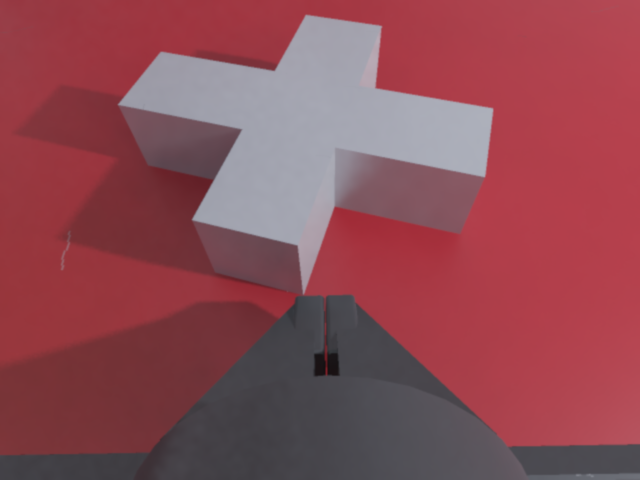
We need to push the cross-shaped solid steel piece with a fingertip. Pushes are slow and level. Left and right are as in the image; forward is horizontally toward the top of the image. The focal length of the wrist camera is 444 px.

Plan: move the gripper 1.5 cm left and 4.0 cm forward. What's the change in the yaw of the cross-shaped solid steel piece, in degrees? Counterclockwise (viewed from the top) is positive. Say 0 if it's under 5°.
-15
